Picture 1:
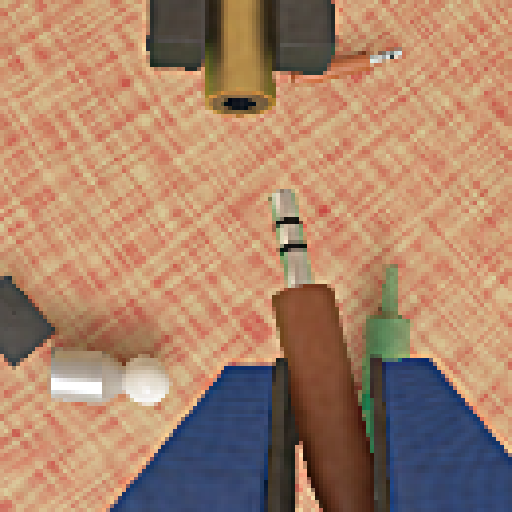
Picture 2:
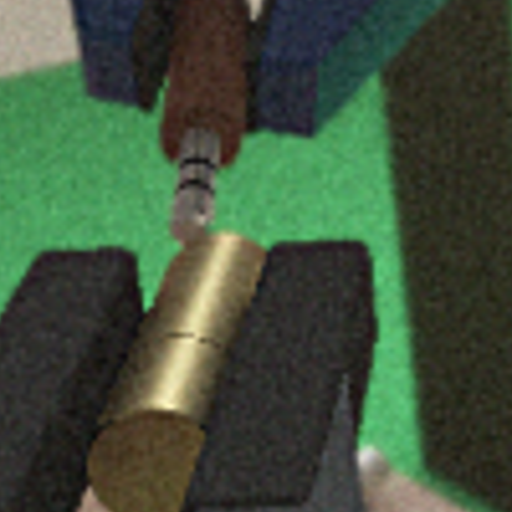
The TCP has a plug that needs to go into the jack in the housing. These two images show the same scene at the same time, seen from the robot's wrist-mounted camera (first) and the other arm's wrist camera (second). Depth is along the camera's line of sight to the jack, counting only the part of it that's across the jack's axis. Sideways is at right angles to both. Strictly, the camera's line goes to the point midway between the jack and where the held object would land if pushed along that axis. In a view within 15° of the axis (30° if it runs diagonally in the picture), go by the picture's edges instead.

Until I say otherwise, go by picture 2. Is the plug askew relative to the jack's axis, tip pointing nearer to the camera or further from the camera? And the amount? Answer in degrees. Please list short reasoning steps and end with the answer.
Tip at x=190, y=233
30 mm back along its center line: x=211, y=49
If it were straight, that would be at x=250, y=95
The difference has a component of 30.7 px nearer to the camera
At about 9.49 px/mm, that's 30.7 / 9.49 = 3.2 mm
Its back end leans asin(3.2 / 30) = 6° that way, so its tip points further from the camera
Answer: 6 deg further
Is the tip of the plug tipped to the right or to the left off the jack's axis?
Right
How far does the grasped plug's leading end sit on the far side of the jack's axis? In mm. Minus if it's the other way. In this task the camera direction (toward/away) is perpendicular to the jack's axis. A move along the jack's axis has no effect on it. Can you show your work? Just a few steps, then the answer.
Picture 2: tip at x=190, y=233, jack at x=225, y=288
Picture 1: tip at x=281, y=192, jack at x=239, y=103
Let g be the gap along the axis, d the offset away from picture 2's camera, and s the offset to the right in picture 2
s ≈ -4.1 mm
In picture 2 it looks 3.2 mm out along the axis: 0.5 g - 0.86 d - 0.03 s = 3.2
In picture 1 it looks 11.2 mm out along the axis: 0.92 g + 0.36 d + 0.14 s = 11.2
Solving: g = 11.6 mm, d = 3.1 mm
Answer: 3.1
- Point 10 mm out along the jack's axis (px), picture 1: x=241, y=177
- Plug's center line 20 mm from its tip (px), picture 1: x=312, y=342
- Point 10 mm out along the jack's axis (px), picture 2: x=247, y=228
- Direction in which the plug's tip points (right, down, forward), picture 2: [0.11, 0.52, -0.85]
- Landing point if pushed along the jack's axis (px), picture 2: x=160, y=302
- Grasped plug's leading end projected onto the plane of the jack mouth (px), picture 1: x=278, y=107
